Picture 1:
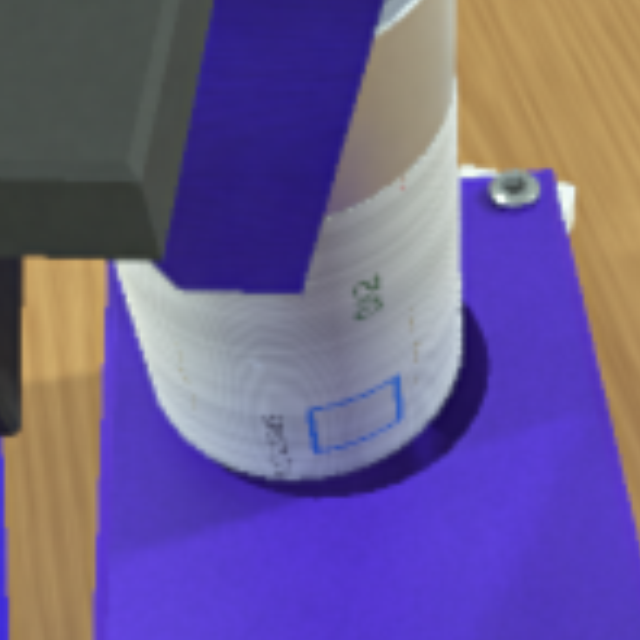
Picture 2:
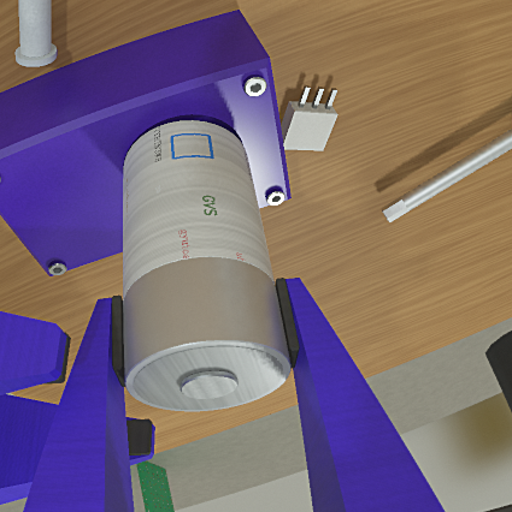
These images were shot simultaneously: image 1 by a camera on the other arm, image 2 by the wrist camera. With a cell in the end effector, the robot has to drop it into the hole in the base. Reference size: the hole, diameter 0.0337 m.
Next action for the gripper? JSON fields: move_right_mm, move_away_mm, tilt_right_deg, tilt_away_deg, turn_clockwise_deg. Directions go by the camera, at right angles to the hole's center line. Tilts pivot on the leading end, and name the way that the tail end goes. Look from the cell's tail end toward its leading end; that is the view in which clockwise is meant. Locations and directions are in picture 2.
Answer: {"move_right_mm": -0.1, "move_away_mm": 2.5, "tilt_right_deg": 7, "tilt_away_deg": 0, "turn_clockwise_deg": 0}
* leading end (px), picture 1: [305, 341]
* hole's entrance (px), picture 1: [332, 366]
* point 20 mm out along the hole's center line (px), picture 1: [317, 241]
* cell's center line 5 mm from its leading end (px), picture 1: [301, 315]
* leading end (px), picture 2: [186, 168]
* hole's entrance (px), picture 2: [184, 164]
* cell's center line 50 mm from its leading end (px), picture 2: [203, 334]
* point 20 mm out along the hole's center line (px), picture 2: [199, 216]
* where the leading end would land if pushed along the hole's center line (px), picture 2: [183, 157]
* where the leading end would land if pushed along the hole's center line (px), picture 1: [309, 367]
